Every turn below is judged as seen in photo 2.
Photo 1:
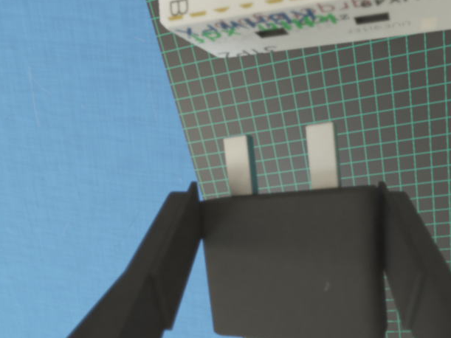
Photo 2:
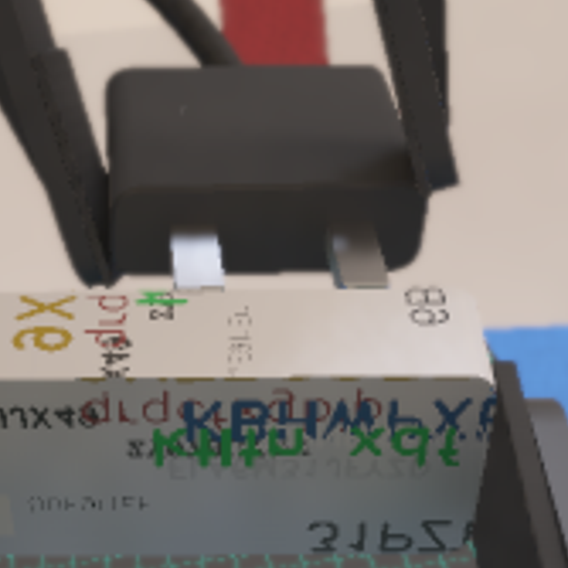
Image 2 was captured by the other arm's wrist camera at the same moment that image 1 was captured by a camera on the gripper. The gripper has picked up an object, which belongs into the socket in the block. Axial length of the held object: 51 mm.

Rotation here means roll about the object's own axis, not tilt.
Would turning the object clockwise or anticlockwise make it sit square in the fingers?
Anticlockwise
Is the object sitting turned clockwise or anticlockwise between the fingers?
Clockwise
